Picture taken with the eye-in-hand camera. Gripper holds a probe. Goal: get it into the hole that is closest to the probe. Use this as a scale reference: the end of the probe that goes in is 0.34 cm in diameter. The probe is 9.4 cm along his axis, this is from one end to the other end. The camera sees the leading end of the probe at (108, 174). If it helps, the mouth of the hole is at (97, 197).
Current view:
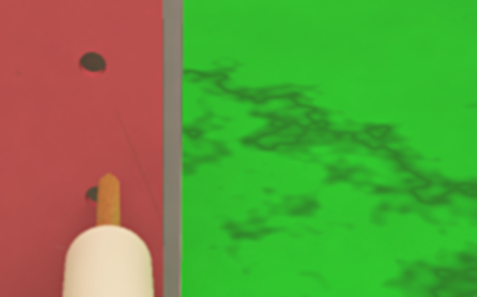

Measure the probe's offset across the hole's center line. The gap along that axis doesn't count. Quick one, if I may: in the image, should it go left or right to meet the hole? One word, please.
left
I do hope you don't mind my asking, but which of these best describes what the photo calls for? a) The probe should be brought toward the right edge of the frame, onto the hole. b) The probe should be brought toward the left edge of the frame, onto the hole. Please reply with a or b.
b
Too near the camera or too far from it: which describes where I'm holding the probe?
Too near the camera.
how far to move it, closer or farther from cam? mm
farther, 6.1 mm
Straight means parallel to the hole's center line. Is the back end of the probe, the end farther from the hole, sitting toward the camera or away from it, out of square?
Toward the camera
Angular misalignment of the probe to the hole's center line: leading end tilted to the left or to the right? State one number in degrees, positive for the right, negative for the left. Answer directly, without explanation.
-3.2
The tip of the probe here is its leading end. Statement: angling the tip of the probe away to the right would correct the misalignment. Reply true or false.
true
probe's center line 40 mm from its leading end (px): (108, 276)
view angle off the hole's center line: 32.8 degrees
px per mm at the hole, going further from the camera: 5.0
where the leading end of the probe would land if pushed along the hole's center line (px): (109, 167)
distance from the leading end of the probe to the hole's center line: 6.2 mm
